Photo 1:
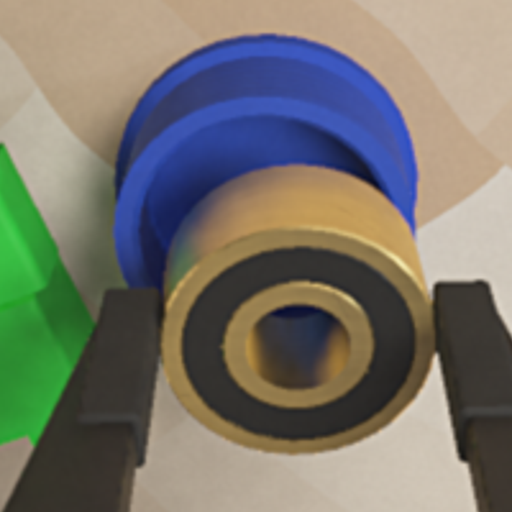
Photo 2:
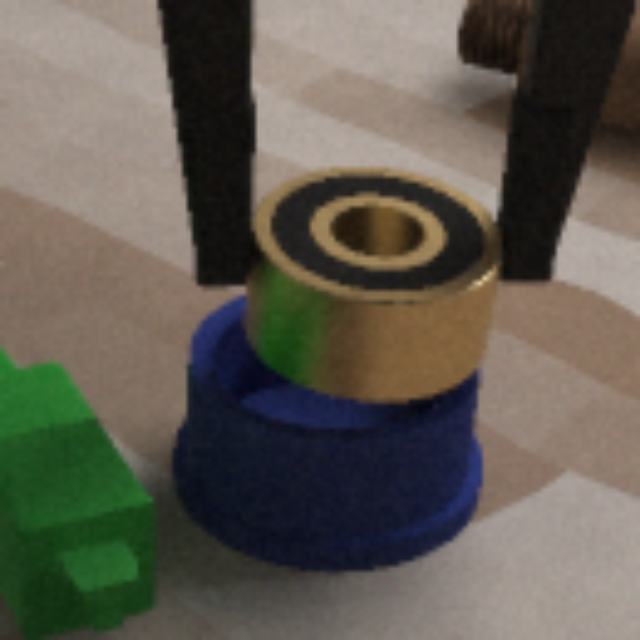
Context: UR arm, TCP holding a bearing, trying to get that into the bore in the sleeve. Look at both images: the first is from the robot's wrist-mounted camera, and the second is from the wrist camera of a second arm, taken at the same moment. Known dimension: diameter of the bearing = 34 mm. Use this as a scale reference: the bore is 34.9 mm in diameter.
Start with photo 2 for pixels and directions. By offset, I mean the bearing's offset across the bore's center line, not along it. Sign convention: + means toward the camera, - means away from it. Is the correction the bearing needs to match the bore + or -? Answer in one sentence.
The correction is -.
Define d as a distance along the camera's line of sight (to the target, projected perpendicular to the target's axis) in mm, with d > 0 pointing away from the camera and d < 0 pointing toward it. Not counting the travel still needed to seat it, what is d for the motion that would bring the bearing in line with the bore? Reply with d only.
2
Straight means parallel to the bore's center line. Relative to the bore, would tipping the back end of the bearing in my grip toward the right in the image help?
No
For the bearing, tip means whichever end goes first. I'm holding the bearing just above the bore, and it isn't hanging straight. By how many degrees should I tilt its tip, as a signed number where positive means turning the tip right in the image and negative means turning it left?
2°
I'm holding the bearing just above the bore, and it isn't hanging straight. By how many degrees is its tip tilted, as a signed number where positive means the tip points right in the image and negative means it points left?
-2°
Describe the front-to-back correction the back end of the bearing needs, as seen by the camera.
Leaning away from the camera
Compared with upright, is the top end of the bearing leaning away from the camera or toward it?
toward
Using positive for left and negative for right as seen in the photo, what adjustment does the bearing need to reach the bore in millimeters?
+4 mm
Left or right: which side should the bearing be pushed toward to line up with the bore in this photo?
left
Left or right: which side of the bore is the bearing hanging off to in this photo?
right
